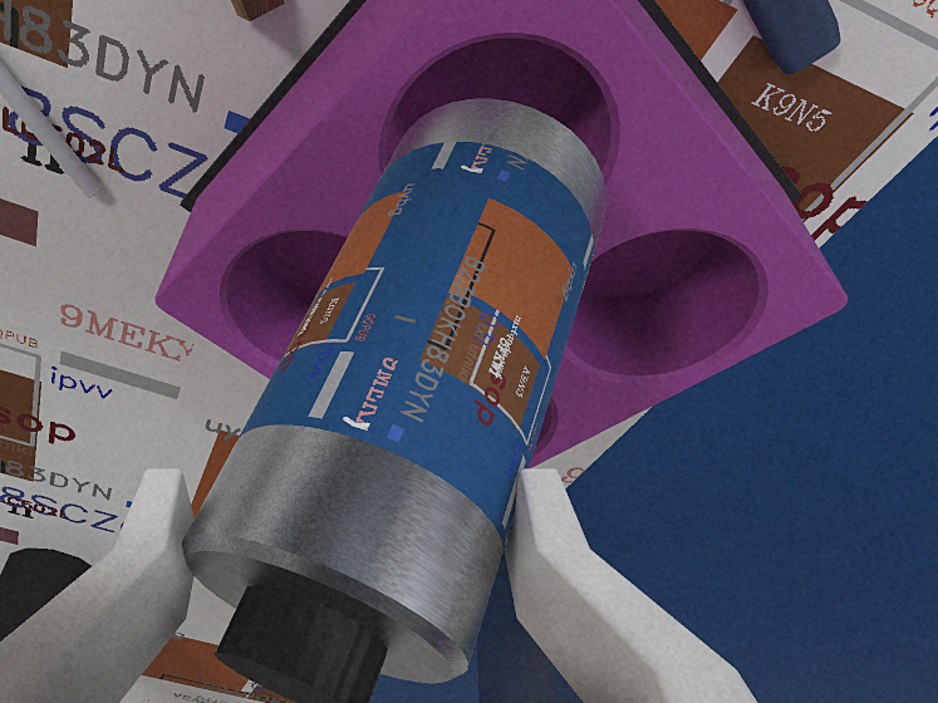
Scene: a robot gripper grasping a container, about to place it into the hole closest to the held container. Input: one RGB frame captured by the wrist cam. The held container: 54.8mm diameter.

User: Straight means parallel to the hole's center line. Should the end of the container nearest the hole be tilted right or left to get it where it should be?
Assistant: left

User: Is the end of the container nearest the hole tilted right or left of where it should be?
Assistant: right

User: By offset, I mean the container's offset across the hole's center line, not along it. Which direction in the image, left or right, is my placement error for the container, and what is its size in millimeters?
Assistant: Left, 0.8 mm

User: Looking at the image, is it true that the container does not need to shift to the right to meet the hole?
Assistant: No

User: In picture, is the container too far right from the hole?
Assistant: No

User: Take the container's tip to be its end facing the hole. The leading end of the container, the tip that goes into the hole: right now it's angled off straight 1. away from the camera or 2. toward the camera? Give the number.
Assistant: 2

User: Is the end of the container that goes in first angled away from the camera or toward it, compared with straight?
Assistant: toward

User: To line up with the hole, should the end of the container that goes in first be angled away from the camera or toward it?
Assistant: away
